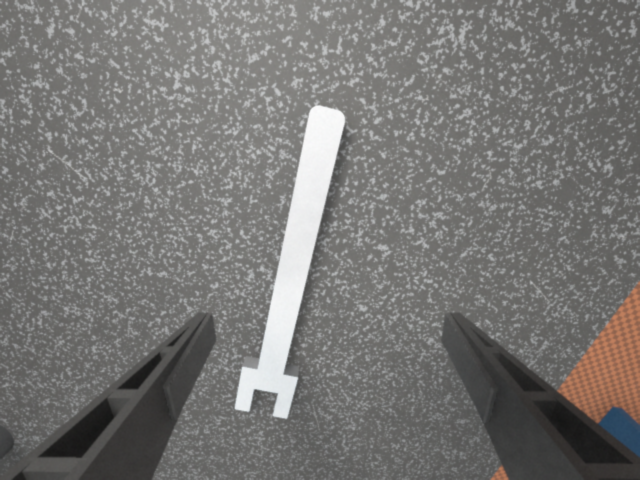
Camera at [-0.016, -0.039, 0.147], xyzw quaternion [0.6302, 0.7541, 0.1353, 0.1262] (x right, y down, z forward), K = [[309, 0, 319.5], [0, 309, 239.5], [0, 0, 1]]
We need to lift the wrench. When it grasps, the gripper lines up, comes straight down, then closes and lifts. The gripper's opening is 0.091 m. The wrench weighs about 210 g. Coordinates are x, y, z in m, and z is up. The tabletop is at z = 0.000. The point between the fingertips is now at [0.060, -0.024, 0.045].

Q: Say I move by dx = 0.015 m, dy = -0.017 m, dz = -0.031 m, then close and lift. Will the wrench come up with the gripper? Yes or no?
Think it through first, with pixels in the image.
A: Open fingertips: [201, 307] and [379, 307]
Their height above the table: 0.013 m
Way in: clear.
Between the pads: nothing. They close 0.005 m short of it.
Answer: No
